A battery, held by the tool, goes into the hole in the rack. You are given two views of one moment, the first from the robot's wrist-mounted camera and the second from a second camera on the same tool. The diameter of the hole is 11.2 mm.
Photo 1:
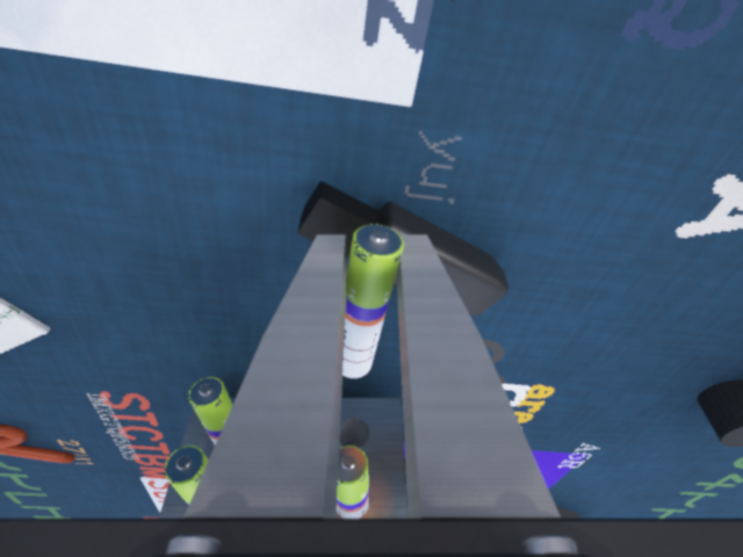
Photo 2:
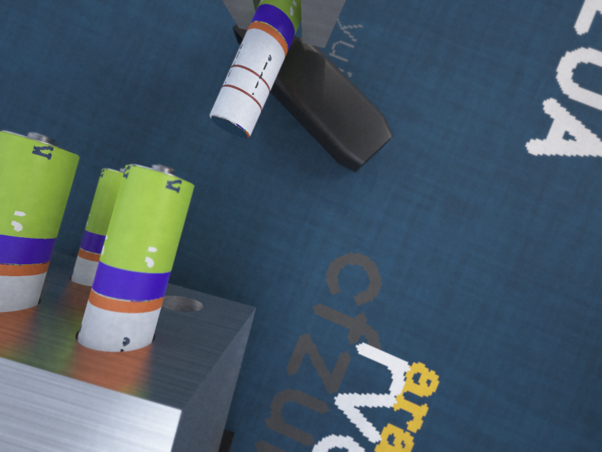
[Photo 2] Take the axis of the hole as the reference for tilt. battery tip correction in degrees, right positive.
8
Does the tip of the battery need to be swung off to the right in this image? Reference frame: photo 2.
Yes.
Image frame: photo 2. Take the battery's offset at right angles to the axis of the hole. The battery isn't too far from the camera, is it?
No, it isn't.
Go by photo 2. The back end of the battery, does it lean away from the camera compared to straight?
No
